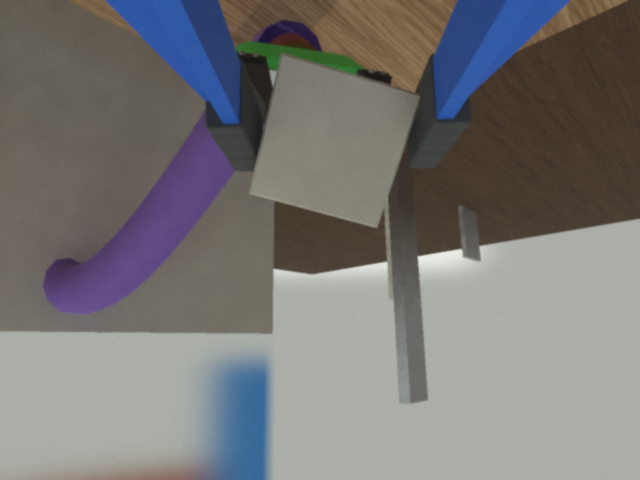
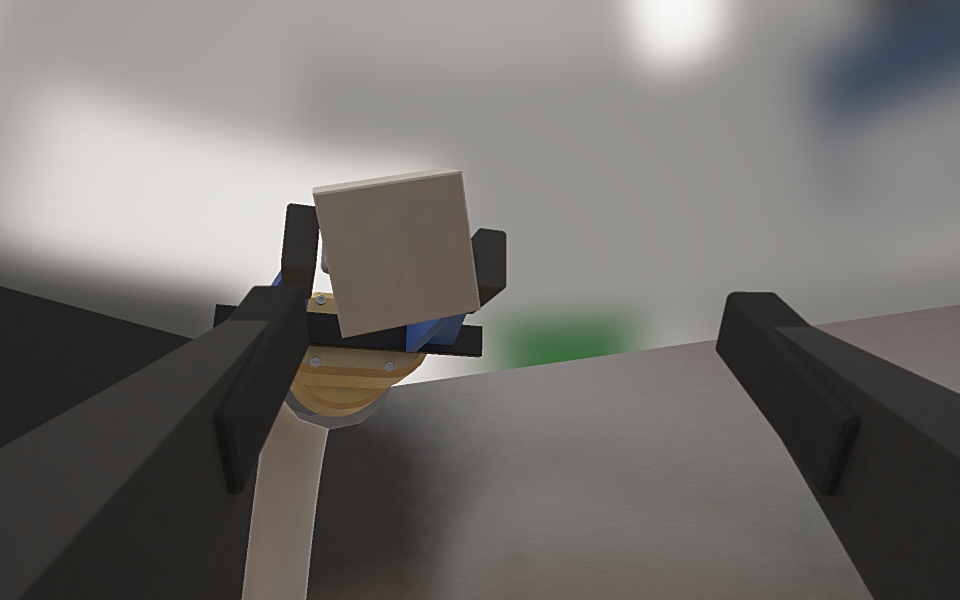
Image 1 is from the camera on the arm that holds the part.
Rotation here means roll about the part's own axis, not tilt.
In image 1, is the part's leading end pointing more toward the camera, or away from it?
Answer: away

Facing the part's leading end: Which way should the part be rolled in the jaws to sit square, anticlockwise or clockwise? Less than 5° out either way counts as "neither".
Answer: clockwise
